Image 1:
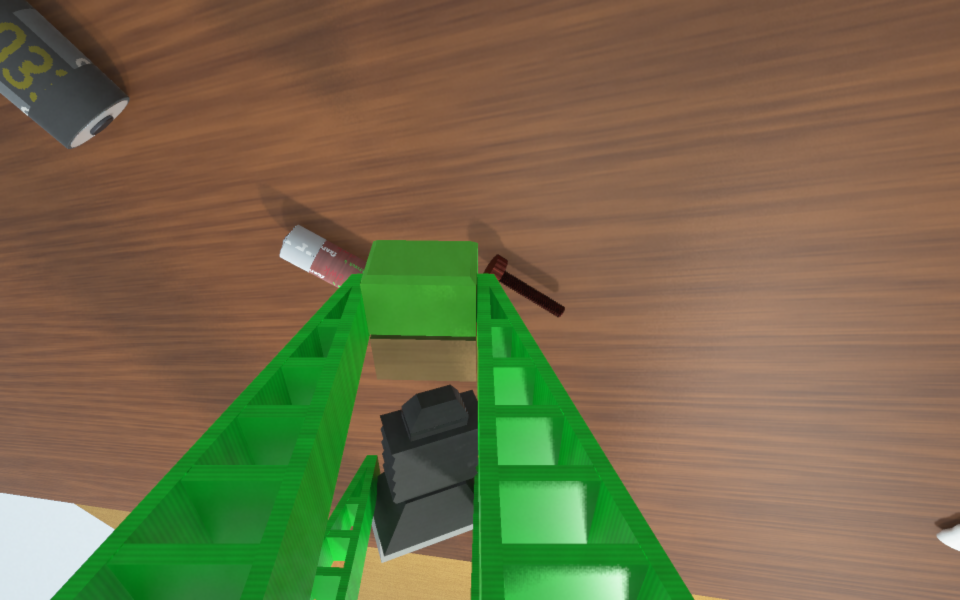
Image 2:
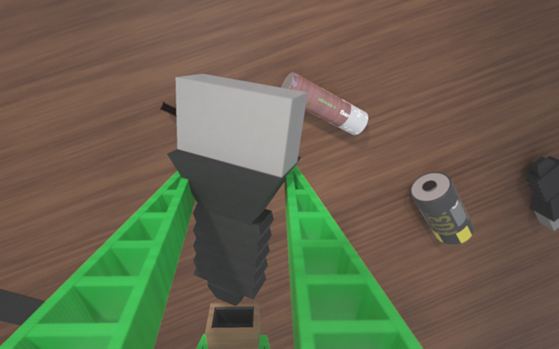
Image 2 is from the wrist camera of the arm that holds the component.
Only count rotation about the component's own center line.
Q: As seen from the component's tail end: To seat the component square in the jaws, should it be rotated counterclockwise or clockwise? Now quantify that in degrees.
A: 23° counterclockwise
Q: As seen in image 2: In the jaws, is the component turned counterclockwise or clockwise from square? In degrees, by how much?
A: 23° clockwise
